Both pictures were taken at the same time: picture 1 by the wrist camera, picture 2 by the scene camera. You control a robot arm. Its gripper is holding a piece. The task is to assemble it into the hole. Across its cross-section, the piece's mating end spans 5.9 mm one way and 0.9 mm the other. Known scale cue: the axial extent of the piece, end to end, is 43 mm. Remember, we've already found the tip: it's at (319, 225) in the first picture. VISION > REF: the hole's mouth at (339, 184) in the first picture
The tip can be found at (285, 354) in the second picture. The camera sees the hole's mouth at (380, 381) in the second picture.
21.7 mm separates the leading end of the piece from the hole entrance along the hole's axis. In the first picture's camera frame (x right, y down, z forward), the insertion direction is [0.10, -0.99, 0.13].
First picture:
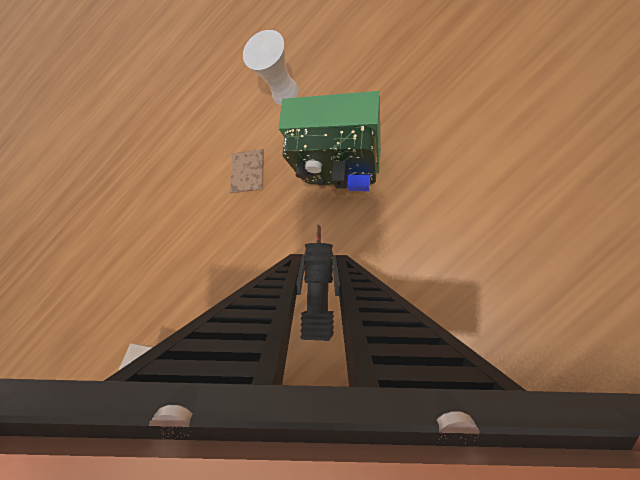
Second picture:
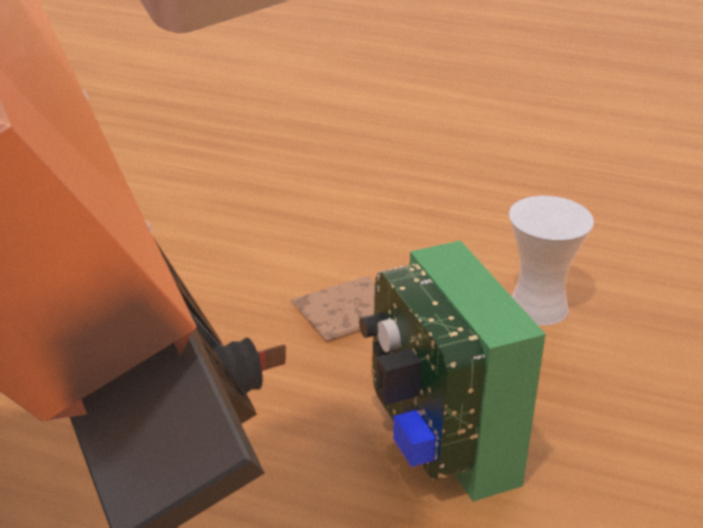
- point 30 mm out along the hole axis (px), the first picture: (333, 250)
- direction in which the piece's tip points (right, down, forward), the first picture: [0.01, -0.98, 0.17]
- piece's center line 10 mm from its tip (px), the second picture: (244, 366)
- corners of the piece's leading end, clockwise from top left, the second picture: (284, 343), (286, 345), (285, 364), (284, 362)
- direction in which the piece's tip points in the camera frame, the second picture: [0.88, -0.23, 0.41]
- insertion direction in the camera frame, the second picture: [0.92, -0.20, 0.33]
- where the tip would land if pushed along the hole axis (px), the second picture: (373, 332)
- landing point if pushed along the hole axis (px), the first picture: (324, 175)
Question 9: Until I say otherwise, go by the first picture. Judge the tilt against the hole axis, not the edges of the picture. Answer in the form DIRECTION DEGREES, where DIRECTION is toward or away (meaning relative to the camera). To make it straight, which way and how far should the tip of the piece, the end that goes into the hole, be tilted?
toward 2.3
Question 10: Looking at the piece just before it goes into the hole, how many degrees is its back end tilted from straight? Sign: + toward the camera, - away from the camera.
+2.3°
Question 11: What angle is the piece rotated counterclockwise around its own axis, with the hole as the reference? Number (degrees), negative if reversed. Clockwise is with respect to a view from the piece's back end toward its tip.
-3.6
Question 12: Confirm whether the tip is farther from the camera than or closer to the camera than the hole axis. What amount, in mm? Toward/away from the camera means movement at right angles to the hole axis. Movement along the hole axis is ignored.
9 mm closer
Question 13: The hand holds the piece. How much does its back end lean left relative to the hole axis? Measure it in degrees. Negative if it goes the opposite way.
-5.0
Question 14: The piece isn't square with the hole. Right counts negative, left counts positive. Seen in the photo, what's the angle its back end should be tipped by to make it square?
5.0°
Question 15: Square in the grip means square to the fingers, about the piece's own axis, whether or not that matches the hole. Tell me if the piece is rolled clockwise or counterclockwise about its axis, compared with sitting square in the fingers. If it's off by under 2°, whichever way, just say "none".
counterclockwise
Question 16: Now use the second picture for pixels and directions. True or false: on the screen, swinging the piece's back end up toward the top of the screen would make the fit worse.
False
